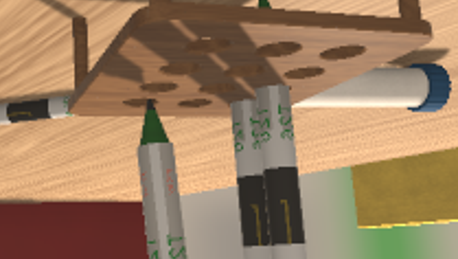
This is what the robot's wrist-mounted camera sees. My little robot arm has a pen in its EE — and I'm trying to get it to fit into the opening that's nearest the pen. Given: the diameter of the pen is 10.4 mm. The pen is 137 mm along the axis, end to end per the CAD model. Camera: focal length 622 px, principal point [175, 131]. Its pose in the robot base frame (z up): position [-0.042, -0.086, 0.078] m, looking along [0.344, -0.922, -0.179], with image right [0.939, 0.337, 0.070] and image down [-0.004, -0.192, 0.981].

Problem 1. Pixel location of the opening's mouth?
[158, 87]

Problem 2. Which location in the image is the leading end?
[149, 99]

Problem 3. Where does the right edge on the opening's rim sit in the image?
[177, 86]

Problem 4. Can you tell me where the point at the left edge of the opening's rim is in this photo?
[139, 88]

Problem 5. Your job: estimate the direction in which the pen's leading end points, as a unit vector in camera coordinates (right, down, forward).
[-0.12, -0.98, 0.17]

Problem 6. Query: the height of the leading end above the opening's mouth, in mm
3.8 mm

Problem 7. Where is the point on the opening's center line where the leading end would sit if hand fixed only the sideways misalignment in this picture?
[159, 100]

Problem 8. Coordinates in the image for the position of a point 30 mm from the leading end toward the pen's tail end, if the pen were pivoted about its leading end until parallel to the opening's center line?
[156, 204]

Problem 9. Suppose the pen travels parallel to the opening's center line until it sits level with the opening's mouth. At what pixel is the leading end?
[148, 86]

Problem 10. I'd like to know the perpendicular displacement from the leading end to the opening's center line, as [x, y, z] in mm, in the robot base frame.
[3.2, -0.9, 0.0]

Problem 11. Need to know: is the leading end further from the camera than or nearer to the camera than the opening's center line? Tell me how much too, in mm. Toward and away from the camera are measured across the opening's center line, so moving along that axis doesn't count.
Can't tell exactly from this view: probably between 7.0 mm nearer and 4.0 mm further. A closer look or another angle would help.

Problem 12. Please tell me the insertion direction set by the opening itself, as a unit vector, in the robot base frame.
[0.00, 0.00, -1.00]
